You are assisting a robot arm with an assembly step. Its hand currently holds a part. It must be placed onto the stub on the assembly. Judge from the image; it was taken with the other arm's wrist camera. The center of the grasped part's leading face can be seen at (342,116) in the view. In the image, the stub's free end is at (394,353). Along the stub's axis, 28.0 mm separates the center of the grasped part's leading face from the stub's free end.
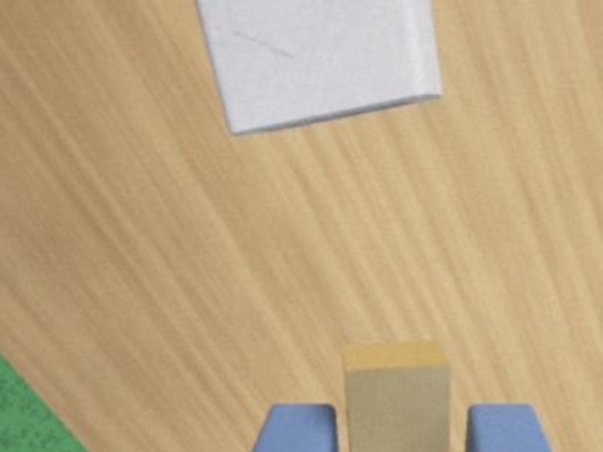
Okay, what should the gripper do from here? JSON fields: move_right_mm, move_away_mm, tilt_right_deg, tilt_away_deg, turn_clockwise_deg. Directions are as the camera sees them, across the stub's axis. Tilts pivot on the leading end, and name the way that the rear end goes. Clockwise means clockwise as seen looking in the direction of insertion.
{"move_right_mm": 4.8, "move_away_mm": 7.9, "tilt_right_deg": 9, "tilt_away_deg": -2, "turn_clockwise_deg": -16}
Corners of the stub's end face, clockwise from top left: (342,345), (437,339), (450,363), (345,370)
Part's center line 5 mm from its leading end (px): (331,59)
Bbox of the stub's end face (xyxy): [342, 339, 450, 370]
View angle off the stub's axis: 70 degrees
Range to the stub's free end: 8.7 cm
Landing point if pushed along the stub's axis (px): (357,377)
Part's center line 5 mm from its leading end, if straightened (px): (339,58)
